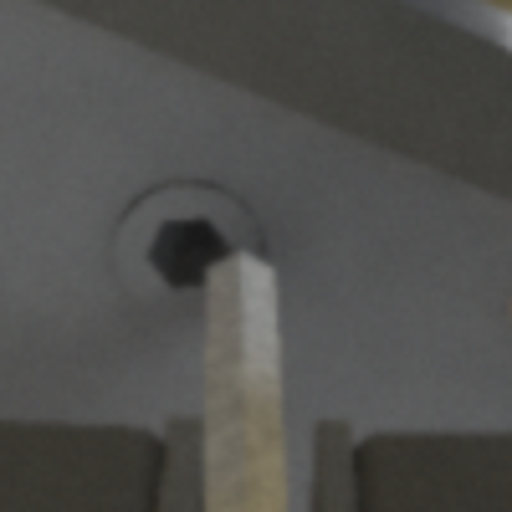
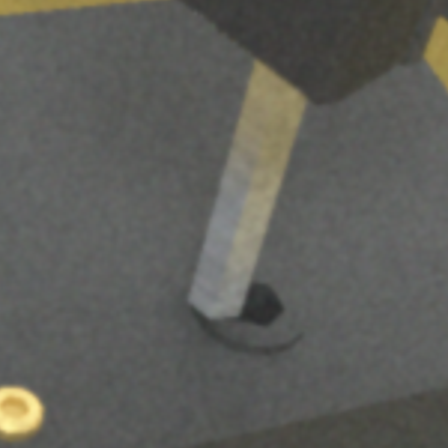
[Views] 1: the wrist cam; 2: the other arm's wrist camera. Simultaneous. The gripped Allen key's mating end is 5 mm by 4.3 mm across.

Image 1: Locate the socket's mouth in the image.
(189, 253)

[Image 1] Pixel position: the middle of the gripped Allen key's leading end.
(240, 283)

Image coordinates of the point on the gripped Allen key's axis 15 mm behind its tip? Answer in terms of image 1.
(242, 399)

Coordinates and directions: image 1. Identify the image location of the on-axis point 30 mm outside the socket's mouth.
(157, 509)

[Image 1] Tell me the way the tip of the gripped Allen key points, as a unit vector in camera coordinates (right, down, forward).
[0.01, -0.21, 0.98]

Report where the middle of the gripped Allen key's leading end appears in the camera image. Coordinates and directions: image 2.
(215, 300)

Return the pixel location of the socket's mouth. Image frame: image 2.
(252, 302)

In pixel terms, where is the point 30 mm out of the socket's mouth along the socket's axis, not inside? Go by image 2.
(347, 20)

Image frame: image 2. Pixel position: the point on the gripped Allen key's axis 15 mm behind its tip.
(254, 170)

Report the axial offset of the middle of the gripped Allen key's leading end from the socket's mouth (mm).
1.2

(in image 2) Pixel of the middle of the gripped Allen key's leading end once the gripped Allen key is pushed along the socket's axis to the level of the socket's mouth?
(212, 309)

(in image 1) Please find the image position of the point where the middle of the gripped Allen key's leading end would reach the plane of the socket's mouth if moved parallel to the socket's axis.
(240, 275)

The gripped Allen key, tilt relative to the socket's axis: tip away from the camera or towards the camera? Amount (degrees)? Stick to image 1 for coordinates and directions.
0°

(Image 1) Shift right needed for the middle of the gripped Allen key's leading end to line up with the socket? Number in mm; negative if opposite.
-3.5

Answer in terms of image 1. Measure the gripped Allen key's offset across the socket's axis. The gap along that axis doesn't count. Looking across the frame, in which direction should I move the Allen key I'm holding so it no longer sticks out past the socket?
To the left.

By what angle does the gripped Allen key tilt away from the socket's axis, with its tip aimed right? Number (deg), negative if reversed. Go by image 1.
-2

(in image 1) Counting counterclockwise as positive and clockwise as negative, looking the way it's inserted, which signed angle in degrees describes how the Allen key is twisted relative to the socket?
23°

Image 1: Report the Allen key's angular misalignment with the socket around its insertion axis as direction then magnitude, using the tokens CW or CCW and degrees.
CCW 23

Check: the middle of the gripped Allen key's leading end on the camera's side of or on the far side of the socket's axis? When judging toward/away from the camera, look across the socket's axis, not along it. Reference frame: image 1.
Far side

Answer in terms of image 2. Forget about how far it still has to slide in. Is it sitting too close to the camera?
Yes

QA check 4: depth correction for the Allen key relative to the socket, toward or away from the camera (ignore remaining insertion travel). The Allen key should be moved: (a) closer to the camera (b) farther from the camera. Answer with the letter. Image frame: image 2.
b
